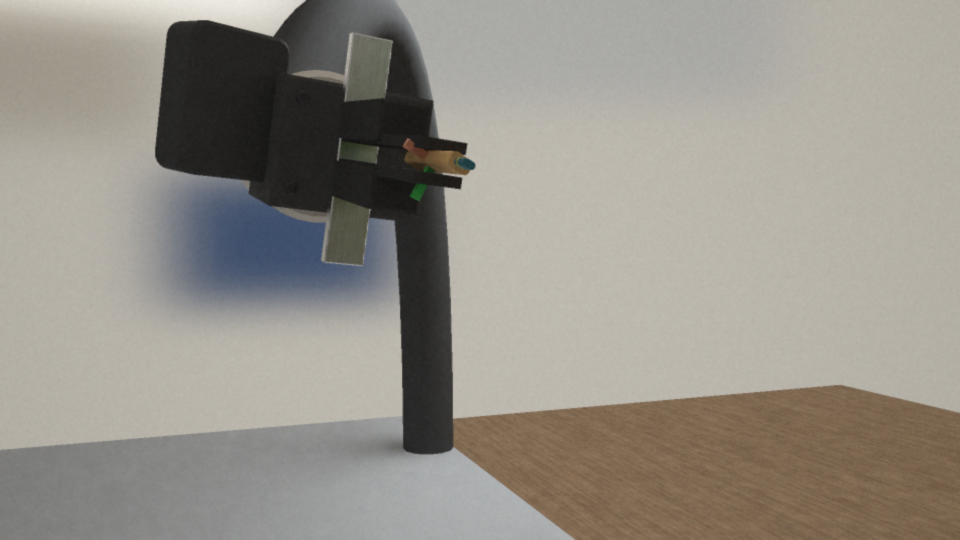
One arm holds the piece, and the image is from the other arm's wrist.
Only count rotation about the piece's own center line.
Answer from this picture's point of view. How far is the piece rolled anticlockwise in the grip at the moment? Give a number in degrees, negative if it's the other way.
-23
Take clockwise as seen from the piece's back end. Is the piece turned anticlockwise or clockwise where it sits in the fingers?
anticlockwise
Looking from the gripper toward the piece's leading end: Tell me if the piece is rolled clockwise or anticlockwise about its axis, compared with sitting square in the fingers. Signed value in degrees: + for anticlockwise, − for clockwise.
23
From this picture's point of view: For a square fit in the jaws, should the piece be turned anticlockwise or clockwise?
anticlockwise
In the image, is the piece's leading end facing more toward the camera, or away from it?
toward
